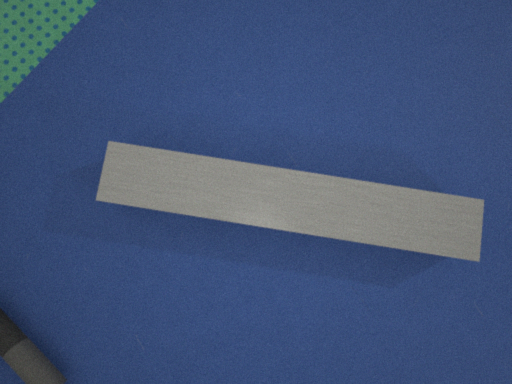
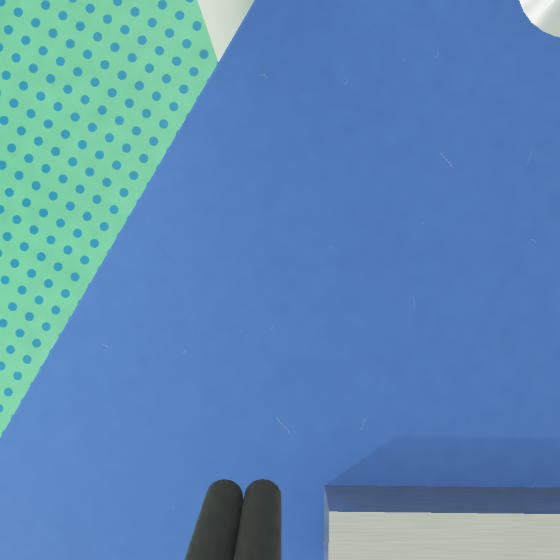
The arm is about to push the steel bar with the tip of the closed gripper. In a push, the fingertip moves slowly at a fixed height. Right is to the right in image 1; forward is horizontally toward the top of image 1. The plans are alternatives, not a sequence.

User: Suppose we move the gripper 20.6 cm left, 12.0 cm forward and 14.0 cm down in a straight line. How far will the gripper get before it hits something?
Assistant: About 24.4 cm

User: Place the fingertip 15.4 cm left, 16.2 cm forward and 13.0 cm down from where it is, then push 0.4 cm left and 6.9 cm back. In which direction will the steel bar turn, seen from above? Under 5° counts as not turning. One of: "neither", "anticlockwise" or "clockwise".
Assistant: anticlockwise

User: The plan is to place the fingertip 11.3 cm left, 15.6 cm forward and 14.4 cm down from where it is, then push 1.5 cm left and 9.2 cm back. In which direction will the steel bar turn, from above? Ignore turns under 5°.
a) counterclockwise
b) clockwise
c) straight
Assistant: b

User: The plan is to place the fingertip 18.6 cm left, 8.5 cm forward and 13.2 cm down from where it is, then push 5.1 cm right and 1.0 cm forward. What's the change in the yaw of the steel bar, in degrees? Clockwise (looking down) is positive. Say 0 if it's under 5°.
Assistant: 0

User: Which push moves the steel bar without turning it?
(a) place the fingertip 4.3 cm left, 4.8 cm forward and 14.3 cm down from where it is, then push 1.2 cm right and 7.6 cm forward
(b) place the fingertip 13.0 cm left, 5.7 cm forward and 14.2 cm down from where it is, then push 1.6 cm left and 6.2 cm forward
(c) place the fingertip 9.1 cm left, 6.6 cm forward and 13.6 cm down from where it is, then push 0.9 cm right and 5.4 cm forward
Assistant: (b)

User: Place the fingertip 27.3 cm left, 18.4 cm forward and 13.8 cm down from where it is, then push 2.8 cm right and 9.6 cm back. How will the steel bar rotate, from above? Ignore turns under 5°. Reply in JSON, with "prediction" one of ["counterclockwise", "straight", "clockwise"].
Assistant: {"prediction": "counterclockwise"}

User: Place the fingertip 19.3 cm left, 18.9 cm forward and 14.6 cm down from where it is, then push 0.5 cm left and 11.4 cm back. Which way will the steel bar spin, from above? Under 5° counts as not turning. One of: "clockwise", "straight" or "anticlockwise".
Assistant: anticlockwise
